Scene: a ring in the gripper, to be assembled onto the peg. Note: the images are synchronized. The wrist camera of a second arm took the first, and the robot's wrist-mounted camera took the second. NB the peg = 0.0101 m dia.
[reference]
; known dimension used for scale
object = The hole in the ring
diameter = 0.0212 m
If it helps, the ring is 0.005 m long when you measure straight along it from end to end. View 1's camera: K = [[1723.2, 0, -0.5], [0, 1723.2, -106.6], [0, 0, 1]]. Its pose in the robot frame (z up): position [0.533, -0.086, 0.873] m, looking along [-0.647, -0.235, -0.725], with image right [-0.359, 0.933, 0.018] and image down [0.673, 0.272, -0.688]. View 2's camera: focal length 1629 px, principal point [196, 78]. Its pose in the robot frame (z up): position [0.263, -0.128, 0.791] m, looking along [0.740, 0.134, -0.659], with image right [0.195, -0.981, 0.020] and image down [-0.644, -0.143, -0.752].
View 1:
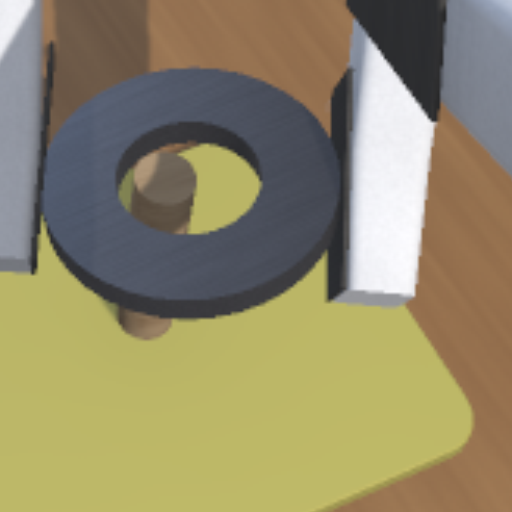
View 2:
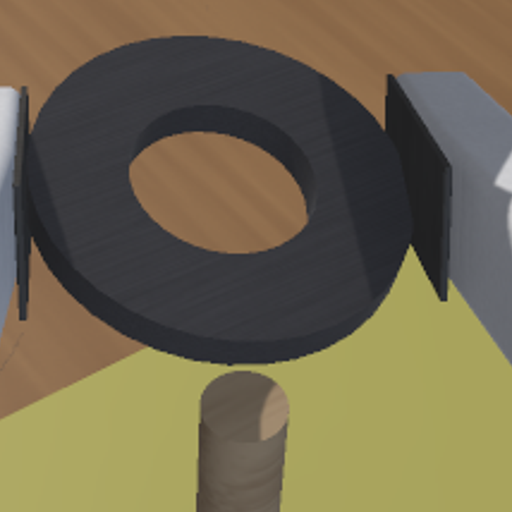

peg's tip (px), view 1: [165, 177]
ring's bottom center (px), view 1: [190, 197]
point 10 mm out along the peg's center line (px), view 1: [171, 141]
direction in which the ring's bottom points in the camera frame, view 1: [0.13, 0.76, 0.64]
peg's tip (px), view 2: [244, 406]
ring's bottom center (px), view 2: [215, 203]
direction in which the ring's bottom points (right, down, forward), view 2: [-0.19, 0.68, 0.71]
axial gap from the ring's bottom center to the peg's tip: 17.4 mm
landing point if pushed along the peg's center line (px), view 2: [211, 305]
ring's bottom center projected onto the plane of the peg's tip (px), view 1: [179, 260]
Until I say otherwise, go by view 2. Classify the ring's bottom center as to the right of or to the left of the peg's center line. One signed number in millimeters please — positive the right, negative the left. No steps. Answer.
-4.4
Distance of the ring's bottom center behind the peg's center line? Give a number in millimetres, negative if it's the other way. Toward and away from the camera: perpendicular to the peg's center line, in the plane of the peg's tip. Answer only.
14.6
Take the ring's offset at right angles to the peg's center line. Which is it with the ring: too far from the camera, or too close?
Too far from the camera, 14.6 mm.
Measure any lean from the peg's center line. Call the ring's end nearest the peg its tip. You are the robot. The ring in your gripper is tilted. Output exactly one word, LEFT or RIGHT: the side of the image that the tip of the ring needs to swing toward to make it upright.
RIGHT
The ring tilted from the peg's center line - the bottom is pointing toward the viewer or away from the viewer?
away
